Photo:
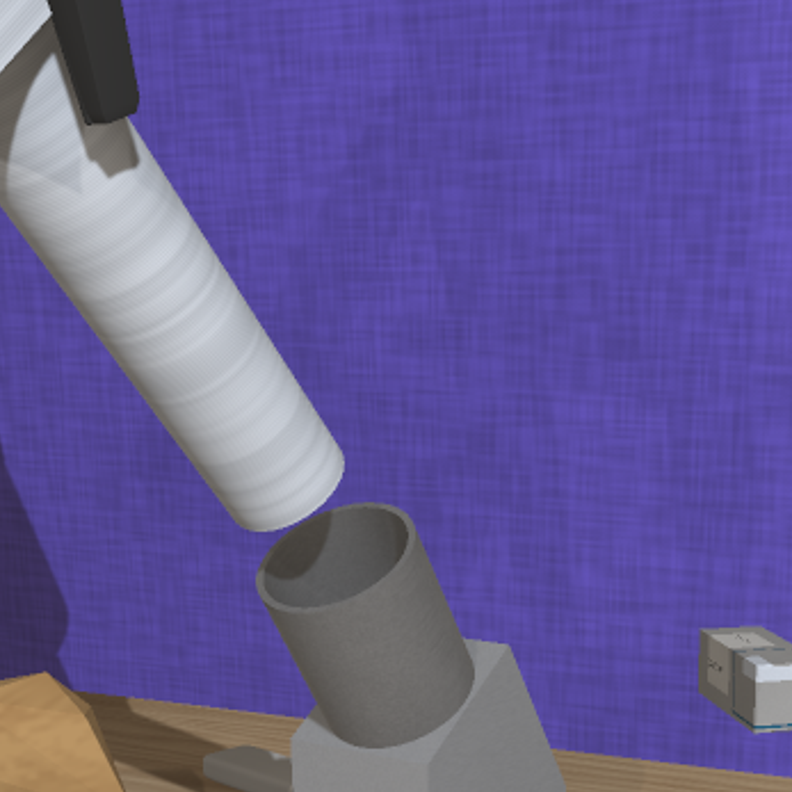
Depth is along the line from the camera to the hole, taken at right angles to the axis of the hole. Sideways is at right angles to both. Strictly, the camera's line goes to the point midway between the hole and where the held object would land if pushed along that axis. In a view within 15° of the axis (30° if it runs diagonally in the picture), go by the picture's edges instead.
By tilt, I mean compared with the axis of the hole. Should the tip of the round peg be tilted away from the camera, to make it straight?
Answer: No
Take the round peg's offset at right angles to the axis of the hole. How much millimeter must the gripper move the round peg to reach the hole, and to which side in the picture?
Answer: 2 mm to the right
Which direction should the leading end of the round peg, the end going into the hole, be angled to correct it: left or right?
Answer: left
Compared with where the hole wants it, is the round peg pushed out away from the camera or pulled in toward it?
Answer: Pushed out
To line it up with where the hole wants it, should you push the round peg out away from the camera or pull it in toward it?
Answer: Pull in
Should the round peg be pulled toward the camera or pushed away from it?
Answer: pulled
